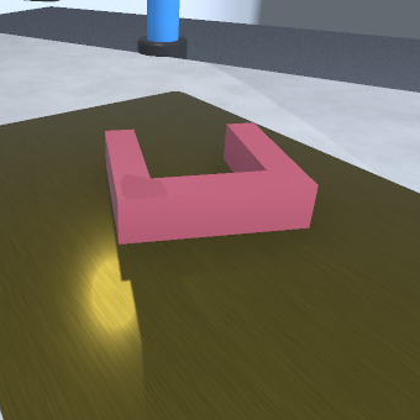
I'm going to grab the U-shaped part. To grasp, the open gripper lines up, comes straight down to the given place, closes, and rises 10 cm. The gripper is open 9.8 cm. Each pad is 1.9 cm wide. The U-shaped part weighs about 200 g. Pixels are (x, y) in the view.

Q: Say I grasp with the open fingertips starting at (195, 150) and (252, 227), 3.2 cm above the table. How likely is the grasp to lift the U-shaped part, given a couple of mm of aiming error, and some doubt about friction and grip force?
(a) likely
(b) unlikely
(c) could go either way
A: c
